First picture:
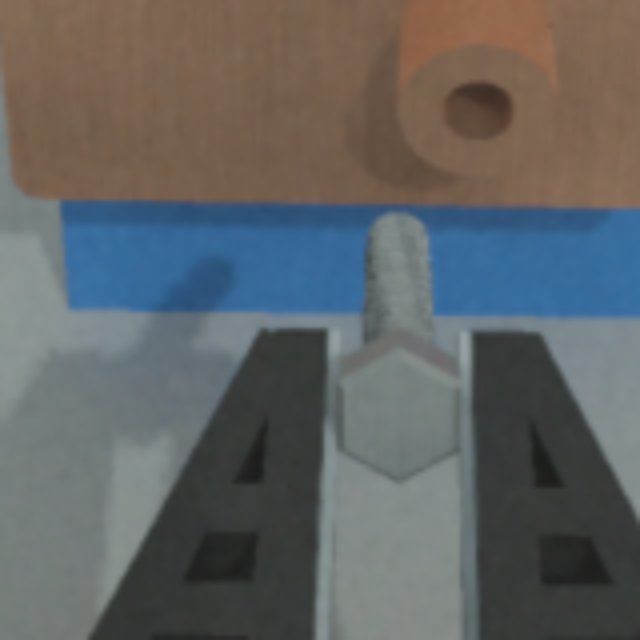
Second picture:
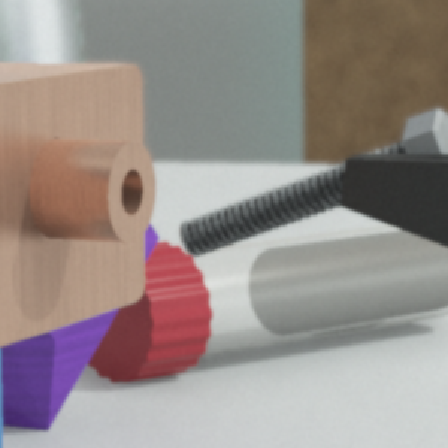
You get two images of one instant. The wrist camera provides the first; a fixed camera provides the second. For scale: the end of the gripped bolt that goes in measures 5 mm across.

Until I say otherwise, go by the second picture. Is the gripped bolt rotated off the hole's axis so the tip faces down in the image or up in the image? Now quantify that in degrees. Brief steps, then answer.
Tip at [189, 239]
30 mm back along its center line: [410, 160]
If it were straight, that would be at [426, 254]
The difference has a component of 93.3 px up in the image
At about 8.67 px/mm, that's 93.3 / 8.67 = 10.8 mm
Its back end leans asin(10.8 / 30) = 21° that way, so its tip points down in the image
Answer: Down, 21°
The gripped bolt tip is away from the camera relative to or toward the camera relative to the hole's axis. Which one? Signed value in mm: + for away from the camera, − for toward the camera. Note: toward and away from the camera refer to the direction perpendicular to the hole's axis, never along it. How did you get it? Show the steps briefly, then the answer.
The second picture: tip at [189, 239], hole at [132, 192]
The first picture: tip at [396, 241], hole at [478, 111]
Let g be the gap along the axis, d the offset away from the second picture's camera, and s the offset downward in the second picture
s ≈ 5.6 mm
In the second picture it looks 7.2 mm out along the axis: 0.89 g + 0.46 d - 0.01 s = 7.2
In the first picture it looks -6.9 mm across the axis (right is positive): 0.98 d - 0.22 s = -6.9
Solving: g = 11.1 mm, d = -5.8 mm
Answer: -5.8
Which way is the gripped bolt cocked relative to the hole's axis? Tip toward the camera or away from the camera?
Away
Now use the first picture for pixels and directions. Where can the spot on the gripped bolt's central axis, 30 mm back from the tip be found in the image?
[398, 384]
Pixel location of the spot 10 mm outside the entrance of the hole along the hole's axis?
[481, 186]
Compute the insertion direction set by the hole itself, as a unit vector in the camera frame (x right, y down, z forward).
[0.00, -0.51, 0.86]
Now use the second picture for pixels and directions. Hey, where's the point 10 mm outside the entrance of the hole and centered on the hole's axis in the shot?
[203, 195]
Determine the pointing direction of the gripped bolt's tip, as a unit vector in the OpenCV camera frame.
[-0.74, 0.31, 0.60]
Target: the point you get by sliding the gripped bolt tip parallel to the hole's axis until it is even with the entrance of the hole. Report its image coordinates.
[108, 234]
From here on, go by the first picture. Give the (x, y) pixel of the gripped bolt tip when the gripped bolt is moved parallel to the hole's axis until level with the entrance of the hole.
[397, 155]
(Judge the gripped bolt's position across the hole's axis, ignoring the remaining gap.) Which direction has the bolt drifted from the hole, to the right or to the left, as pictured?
It has drifted to the left.
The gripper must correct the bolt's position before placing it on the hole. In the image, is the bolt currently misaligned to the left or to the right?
To the left
